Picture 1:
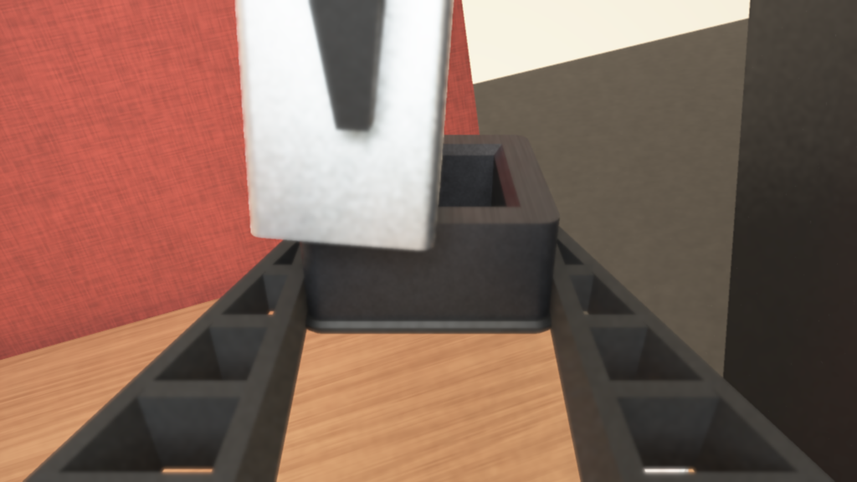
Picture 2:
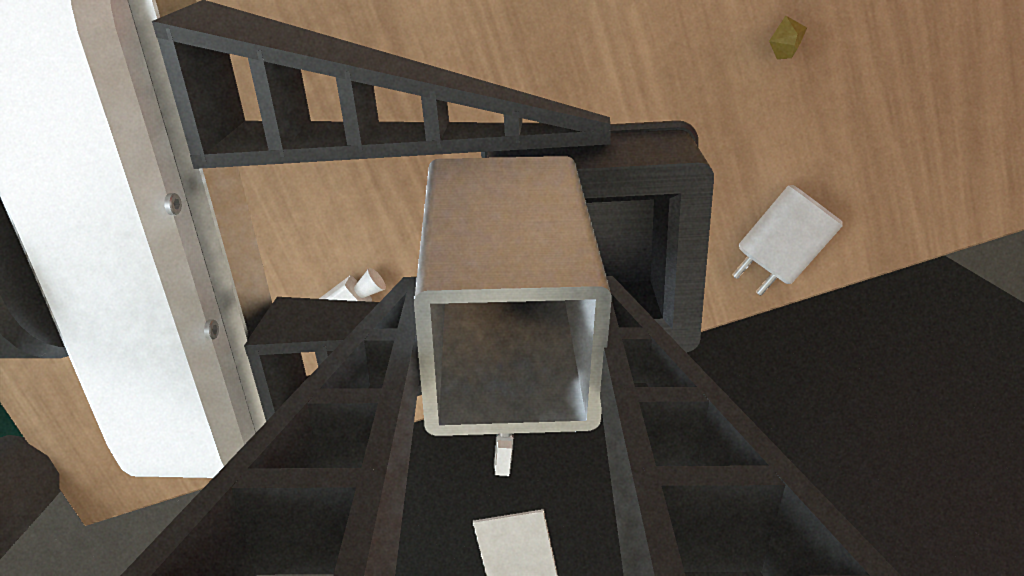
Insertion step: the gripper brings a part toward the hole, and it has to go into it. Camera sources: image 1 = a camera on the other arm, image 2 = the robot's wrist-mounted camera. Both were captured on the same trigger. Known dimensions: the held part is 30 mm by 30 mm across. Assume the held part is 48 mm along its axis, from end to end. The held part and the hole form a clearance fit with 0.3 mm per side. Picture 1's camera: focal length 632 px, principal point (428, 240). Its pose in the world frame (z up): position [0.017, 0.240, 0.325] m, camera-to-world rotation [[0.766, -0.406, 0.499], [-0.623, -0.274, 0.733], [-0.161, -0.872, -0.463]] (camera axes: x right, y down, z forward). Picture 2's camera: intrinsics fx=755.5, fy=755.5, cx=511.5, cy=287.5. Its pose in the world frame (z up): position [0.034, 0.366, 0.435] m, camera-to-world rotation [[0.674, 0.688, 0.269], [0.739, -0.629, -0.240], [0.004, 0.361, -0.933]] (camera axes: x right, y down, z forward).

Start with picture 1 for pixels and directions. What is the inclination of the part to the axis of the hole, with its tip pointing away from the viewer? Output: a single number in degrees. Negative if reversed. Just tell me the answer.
-2
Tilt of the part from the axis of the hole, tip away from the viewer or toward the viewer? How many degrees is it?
toward, 2 degrees
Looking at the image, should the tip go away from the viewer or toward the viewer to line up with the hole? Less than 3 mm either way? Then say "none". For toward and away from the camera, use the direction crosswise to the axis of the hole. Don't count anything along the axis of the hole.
away
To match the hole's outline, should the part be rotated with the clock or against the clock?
against
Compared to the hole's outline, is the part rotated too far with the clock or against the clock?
with
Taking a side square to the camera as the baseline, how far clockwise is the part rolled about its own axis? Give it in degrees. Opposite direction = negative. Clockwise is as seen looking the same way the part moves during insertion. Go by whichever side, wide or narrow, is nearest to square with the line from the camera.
9
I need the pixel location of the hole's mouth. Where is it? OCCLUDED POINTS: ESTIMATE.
(428, 171)
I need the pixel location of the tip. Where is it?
(354, 207)
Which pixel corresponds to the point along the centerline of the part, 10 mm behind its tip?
(355, 154)
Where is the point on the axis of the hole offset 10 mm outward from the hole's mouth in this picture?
(428, 126)
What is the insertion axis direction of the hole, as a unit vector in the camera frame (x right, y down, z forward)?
[0.00, 0.88, 0.48]
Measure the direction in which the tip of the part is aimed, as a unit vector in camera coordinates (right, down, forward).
[-0.06, 0.89, 0.44]
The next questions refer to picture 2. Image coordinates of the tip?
(502, 222)
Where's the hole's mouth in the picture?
(598, 269)
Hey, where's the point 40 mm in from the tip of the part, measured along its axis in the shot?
(511, 336)
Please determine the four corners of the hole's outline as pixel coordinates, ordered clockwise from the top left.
(527, 210), (671, 202), (664, 323), (533, 329)
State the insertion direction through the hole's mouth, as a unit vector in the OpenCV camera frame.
[0.00, -0.51, 0.86]
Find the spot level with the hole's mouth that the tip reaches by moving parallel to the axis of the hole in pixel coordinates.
(502, 219)
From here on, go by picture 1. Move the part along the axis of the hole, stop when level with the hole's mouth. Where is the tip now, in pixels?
(355, 215)
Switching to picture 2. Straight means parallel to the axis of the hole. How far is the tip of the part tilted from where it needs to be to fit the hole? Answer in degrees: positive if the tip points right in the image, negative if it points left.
-2°
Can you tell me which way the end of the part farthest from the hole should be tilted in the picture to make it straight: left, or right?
Left
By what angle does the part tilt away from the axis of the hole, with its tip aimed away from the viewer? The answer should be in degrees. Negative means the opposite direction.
-4
